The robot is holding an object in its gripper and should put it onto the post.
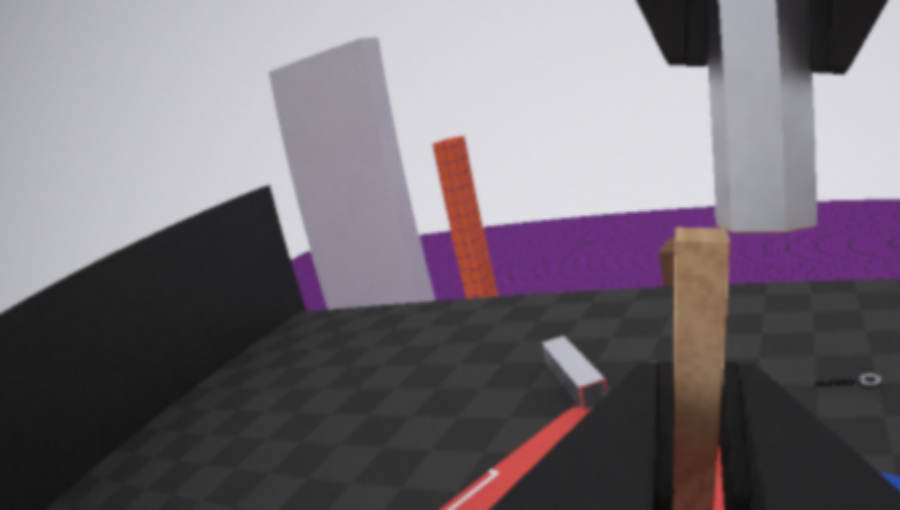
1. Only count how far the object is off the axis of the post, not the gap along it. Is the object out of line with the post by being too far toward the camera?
No

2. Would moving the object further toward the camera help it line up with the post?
Yes

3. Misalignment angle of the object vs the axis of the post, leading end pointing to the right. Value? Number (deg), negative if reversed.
5

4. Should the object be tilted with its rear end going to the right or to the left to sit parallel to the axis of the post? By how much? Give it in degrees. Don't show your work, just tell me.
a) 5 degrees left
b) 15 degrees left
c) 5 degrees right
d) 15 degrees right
c

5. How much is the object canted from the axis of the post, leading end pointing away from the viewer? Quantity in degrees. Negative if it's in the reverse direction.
-6

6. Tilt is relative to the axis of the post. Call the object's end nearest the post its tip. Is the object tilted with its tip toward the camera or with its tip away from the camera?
It's tilted 6° with its tip toward the camera.

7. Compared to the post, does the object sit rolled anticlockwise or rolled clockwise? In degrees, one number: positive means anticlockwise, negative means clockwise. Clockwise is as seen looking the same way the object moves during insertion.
12

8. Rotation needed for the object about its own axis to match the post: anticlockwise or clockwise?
clockwise

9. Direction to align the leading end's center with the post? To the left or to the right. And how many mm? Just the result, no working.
7.8 mm left

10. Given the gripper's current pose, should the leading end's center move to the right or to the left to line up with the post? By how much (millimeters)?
7.8 mm left

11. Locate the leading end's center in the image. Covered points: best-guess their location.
[765, 226]

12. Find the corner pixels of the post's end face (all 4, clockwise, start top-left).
[675, 227], [725, 228], [730, 242], [676, 241]

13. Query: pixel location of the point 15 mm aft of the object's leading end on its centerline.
[761, 105]

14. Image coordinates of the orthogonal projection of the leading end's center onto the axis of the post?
[702, 227]

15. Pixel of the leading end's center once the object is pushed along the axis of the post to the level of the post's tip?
[765, 233]
